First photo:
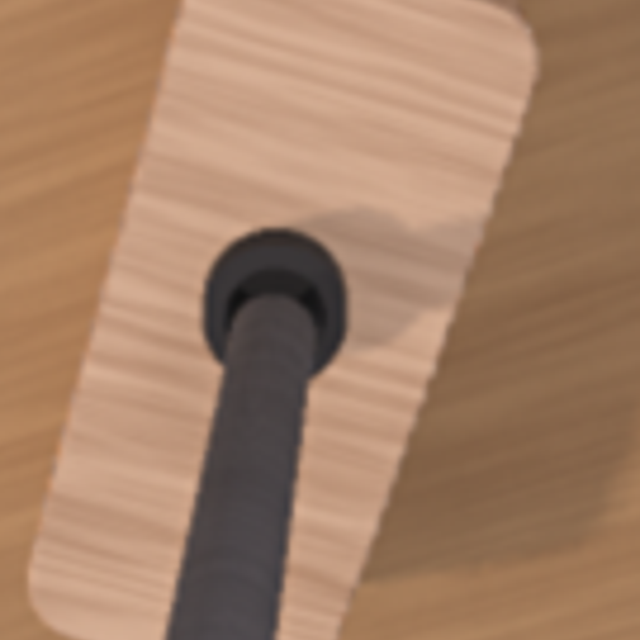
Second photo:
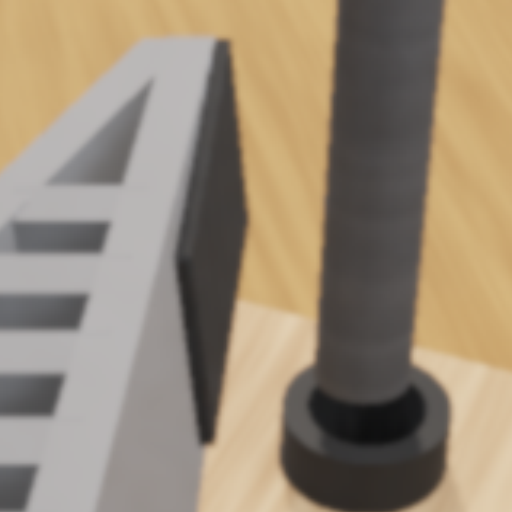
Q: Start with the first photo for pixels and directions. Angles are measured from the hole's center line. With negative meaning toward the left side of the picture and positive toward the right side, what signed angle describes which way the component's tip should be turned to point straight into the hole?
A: -3°
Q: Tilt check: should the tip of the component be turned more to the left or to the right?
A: left
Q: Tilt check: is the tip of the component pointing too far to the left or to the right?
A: right
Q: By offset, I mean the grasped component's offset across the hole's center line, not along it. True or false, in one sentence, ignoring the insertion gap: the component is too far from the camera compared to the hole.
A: True, it is too far from the camera.
